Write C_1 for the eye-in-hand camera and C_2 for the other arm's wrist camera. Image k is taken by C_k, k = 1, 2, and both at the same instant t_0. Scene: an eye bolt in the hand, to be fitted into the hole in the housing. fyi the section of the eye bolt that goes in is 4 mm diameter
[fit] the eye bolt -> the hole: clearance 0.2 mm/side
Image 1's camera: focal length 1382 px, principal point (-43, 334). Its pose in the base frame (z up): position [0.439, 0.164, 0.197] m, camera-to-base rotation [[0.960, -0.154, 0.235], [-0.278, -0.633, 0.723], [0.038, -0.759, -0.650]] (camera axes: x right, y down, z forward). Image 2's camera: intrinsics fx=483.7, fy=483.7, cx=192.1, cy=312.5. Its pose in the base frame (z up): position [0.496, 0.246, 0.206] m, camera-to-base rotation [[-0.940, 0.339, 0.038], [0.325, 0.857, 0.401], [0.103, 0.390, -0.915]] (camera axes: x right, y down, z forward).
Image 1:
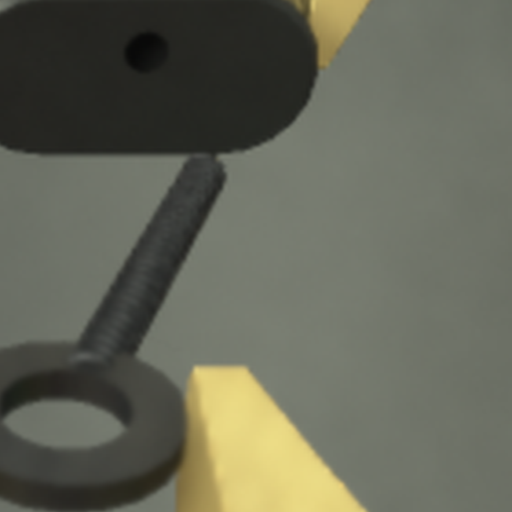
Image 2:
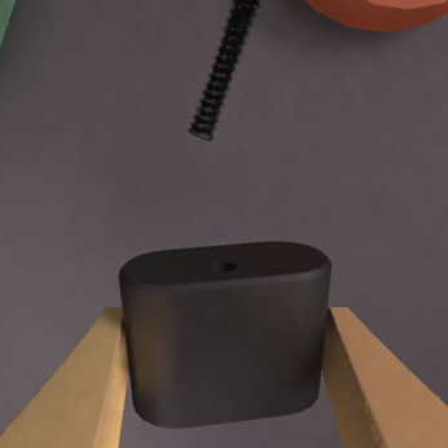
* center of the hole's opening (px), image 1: (146, 52)
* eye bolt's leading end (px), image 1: (205, 172)
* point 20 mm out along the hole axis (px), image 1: (170, 157)
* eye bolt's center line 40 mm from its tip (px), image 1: (61, 428)
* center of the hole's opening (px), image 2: (223, 267)
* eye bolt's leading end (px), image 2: (200, 136)
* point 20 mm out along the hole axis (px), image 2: (222, 136)
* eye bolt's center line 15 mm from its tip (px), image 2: (239, 23)
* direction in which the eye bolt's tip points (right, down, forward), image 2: [-0.34, 0.83, 0.45]
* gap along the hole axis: 20.1 mm
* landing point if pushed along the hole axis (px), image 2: (203, 265)
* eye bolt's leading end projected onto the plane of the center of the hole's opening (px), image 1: (177, 66)

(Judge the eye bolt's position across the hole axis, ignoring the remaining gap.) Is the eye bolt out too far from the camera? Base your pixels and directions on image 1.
Yes

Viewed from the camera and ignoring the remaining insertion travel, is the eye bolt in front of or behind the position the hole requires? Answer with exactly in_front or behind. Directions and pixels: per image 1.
behind

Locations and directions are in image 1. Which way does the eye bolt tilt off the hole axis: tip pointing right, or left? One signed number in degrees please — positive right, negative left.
19

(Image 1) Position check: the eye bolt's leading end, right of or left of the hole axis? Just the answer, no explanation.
right

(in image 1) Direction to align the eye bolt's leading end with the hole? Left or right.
left

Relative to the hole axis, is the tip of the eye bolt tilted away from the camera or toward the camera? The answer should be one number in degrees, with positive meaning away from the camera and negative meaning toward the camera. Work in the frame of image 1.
12

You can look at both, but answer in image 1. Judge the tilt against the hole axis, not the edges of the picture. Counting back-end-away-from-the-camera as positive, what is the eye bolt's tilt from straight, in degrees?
-12 degrees
